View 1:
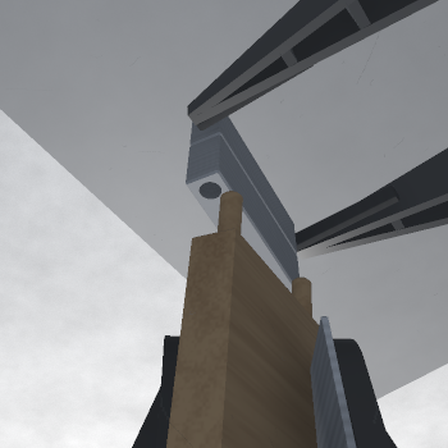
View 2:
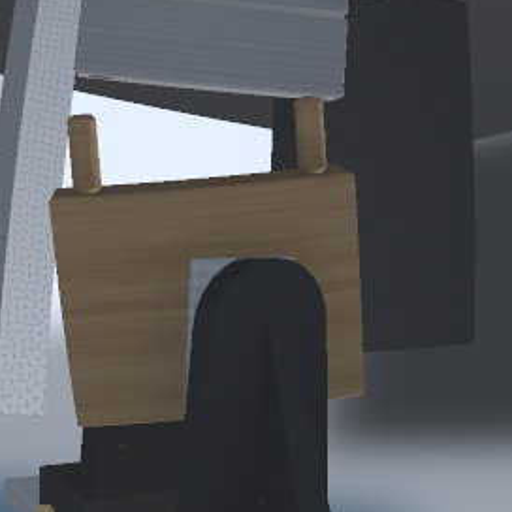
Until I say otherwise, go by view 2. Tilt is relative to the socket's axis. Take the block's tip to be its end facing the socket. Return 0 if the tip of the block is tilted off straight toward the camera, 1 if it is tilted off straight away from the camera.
0

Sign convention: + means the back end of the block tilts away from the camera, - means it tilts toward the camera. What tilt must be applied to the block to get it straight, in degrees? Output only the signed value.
-9.2

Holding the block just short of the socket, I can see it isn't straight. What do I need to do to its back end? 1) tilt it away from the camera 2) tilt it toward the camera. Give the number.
2

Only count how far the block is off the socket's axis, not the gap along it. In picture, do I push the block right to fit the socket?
Yes

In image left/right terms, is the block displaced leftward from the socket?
Yes

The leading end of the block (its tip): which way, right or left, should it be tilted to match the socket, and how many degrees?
Right, 9.1°

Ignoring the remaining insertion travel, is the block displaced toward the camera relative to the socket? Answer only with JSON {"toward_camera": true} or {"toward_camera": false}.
{"toward_camera": true}

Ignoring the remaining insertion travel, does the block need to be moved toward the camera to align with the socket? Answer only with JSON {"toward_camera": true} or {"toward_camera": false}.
{"toward_camera": false}

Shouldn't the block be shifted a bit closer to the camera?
No
